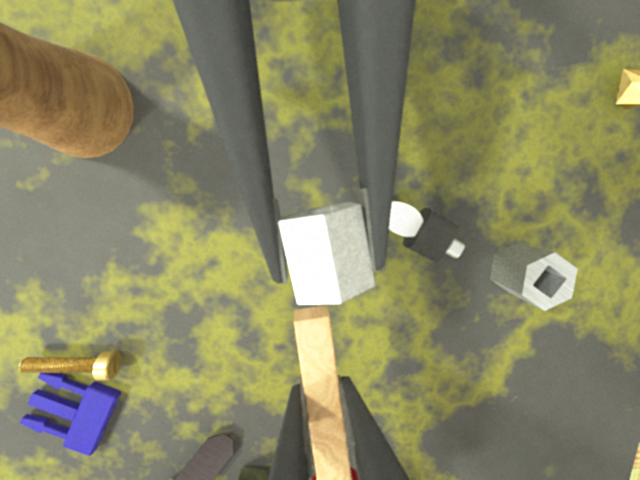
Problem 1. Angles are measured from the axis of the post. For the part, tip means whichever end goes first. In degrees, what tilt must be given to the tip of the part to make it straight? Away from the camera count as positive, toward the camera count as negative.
-4°

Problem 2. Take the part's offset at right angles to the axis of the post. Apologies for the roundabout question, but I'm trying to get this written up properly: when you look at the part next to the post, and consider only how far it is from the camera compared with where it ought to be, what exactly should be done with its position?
Move it farther from the camera

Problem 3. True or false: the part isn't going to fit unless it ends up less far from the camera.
False

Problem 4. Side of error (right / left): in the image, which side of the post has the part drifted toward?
Right

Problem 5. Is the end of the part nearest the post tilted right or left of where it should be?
right

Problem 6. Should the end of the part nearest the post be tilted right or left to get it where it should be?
left

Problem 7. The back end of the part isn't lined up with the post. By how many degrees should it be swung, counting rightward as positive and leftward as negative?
+4°
